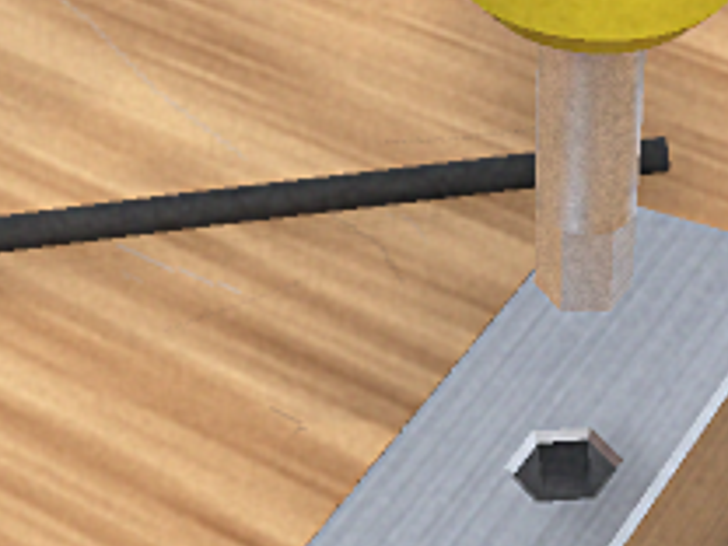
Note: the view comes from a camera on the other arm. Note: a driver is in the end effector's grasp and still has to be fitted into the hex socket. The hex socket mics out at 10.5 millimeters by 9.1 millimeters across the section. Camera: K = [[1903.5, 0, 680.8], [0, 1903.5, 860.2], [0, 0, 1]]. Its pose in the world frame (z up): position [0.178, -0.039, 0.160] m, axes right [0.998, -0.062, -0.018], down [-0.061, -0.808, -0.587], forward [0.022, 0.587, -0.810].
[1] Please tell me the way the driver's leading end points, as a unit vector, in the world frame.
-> [-0.09, -0.01, -1.00]
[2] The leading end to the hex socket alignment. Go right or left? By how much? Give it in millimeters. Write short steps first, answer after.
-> Leading end at [583, 289], hex socket at [563, 464]
Gap along the axis ≈ 12.2 mm
Pushed straight in, it lands at [590, 383]
Its miss has a component of 32.6 px right
Scale that way ≈ 9.45 px/mm
Offset = 32.6 / 9.45 = 3.4 mm
Answer: 3.4 mm left
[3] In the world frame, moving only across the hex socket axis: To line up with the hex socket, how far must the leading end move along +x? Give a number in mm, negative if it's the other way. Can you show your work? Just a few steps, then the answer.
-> Move right ≈ -3.4 mm, along [1.00, 0.02, 0.00]
Move farther from the camera ≈ -12.4 mm, along [-0.02, 1.00, 0.00]
x: -3.4 × 1.0 + -12.4 × -0.02 = -3.2 mm
Answer: -3.2
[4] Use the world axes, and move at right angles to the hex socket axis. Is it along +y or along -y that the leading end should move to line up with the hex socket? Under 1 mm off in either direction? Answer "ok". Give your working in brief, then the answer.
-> Move right ≈ -3.4 mm, along [1.00, 0.02, 0.00]
Move farther from the camera ≈ -12.4 mm, along [-0.02, 1.00, 0.00]
y: -3.4 × 0.02 + -12.4 × 1.0 = -12.5 mm
Answer: -y
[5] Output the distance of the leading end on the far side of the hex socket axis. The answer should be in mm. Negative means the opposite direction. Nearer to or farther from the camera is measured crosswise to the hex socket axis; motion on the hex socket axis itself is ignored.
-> 12.4
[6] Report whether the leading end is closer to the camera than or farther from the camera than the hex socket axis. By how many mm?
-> 12.4 mm farther
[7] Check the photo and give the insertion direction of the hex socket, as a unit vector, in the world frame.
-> [0.00, 0.00, -1.00]
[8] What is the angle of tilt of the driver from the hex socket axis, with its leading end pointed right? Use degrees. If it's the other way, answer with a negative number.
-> -5
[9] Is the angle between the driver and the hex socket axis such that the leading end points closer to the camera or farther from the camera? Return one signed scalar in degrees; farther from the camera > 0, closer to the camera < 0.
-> 0
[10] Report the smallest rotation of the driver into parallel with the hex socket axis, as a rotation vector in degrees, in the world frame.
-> [1, -5, 0]
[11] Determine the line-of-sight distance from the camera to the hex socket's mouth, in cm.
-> 20.2 cm
